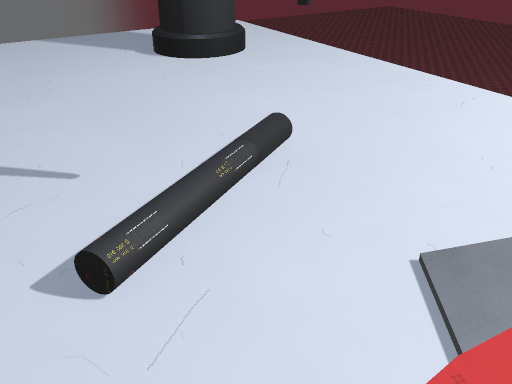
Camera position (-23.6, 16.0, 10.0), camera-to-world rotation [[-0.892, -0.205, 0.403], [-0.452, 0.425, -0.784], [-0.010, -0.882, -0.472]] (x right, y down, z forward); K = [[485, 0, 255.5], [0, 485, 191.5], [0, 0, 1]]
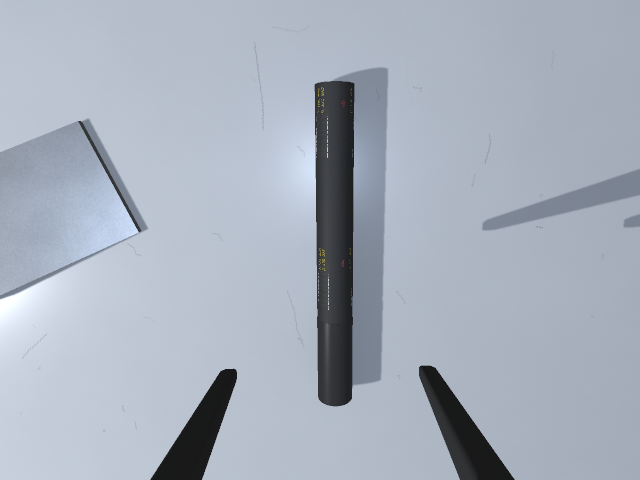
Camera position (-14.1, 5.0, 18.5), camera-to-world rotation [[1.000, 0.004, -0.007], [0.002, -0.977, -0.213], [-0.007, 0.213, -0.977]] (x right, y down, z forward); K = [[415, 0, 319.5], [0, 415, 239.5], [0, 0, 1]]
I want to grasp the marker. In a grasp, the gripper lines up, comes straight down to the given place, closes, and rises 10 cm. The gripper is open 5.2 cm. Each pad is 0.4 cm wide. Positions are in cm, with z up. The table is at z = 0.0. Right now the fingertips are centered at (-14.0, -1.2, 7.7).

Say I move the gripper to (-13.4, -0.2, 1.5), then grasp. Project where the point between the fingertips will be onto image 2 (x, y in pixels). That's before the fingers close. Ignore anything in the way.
(339, 274)

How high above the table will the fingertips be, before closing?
1.5 cm

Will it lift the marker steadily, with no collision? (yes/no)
no
